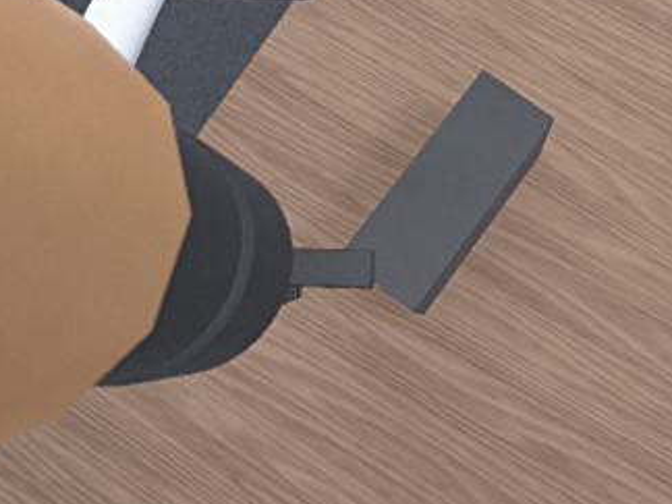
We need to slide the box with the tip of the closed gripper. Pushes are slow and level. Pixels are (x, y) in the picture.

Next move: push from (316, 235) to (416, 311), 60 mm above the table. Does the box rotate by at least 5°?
Yes.
